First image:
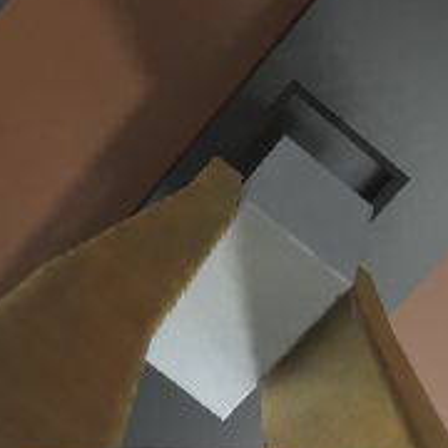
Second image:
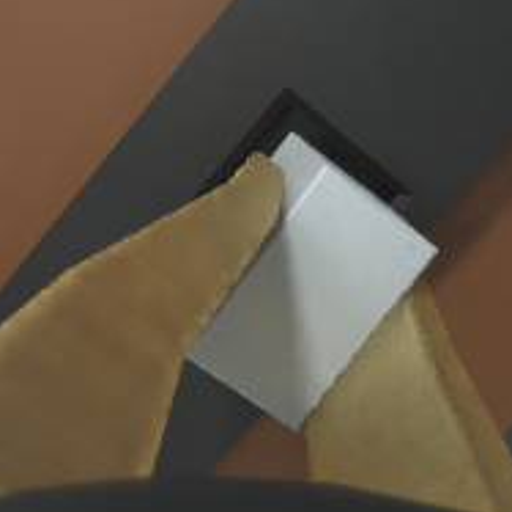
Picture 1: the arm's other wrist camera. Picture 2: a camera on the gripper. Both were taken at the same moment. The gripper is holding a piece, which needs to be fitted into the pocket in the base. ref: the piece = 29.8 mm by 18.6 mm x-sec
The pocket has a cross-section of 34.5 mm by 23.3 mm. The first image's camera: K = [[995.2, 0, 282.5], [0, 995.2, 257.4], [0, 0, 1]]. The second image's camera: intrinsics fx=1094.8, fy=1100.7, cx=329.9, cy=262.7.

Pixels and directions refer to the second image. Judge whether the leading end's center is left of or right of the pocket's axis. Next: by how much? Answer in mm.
right, 1.0 mm
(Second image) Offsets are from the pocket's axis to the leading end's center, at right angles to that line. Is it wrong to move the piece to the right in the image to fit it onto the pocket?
Yes
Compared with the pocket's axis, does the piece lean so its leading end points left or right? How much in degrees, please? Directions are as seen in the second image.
left, 9.0°
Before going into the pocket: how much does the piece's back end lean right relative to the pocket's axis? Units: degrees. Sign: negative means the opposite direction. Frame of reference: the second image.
9.0
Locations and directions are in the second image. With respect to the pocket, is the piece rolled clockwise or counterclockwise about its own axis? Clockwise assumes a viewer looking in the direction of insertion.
counterclockwise
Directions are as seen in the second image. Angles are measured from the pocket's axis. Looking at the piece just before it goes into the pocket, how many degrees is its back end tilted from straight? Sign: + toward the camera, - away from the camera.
+5.7°
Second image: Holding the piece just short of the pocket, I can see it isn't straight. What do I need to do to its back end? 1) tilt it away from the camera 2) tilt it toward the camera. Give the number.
1
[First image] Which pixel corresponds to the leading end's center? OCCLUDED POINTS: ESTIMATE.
[274, 233]
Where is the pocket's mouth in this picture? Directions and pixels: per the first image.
[281, 210]
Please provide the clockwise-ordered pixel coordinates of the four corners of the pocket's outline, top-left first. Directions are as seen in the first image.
[294, 94], [394, 180], [268, 318], [170, 240]
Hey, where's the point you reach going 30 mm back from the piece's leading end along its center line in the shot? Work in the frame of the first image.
[236, 309]
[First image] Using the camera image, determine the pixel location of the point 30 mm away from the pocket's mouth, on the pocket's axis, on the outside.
[280, 265]
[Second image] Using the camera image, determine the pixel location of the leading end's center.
[279, 244]
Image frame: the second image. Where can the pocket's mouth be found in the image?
[275, 230]
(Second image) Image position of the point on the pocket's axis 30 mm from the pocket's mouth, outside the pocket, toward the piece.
[265, 293]
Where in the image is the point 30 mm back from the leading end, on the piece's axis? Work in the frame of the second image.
[309, 298]
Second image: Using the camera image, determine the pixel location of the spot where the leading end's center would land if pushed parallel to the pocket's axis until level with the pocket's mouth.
[282, 224]
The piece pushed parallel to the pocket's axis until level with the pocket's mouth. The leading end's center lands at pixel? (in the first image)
[274, 215]
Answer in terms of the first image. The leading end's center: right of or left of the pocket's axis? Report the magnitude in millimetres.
left, 1.1 mm
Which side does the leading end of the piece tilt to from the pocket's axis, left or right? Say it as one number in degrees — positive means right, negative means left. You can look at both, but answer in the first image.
9.7
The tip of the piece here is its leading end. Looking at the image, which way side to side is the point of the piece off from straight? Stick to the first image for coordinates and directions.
Right
